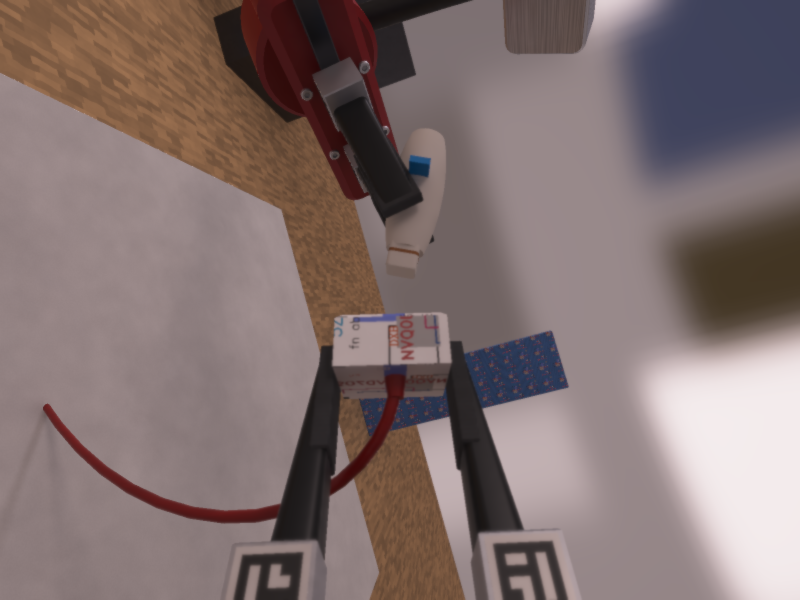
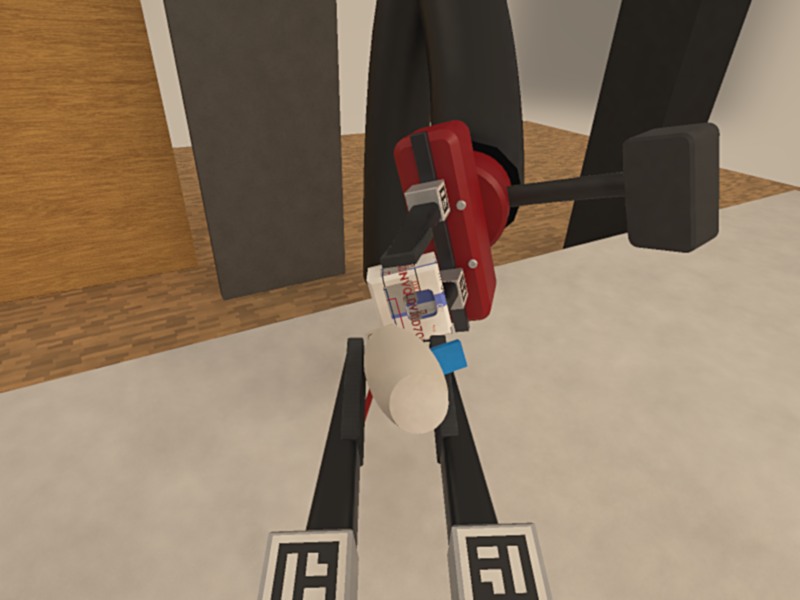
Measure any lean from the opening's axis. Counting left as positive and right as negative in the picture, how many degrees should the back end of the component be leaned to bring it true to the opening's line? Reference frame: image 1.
13°

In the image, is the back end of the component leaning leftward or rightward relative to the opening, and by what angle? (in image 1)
Rightward, 13°

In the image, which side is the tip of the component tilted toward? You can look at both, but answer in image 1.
Left

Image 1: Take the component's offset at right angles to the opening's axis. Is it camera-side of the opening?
No.

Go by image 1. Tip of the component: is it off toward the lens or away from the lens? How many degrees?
Away from the lens, 12°

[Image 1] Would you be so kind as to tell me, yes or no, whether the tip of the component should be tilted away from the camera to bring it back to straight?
No

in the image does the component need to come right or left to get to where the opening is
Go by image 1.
left
